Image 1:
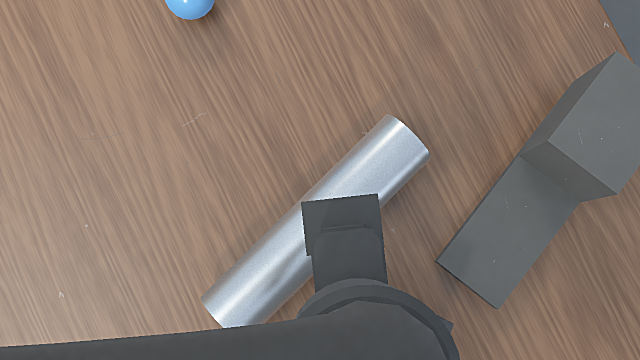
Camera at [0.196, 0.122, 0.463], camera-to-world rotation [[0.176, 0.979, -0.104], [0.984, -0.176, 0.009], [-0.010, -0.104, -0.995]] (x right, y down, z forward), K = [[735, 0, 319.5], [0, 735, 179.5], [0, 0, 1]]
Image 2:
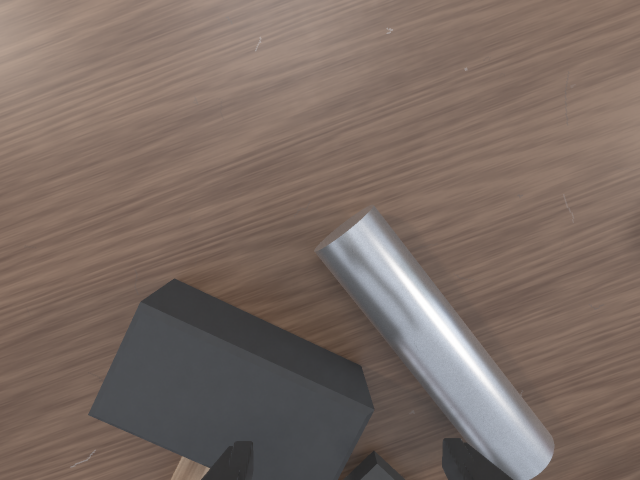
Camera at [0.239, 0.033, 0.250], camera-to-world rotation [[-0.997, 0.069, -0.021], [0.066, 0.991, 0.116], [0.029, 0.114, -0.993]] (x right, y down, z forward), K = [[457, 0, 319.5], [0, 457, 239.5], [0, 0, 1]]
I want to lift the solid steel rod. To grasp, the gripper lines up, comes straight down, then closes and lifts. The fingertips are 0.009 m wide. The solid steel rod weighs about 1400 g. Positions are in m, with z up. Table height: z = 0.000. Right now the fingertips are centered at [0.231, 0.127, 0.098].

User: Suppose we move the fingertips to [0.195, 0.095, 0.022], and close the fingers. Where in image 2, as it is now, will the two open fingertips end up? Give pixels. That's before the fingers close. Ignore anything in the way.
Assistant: [335, 303] and [464, 302]

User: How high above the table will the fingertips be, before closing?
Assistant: 0.022 m

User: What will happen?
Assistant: It slips out of the fingers as they lift.
